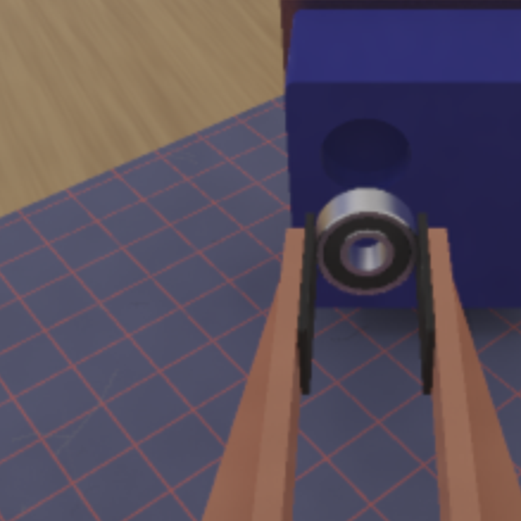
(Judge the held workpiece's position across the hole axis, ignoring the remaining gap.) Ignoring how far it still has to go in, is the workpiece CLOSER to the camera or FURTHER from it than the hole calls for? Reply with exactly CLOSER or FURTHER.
CLOSER
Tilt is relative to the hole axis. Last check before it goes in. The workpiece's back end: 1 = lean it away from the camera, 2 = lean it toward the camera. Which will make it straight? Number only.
1
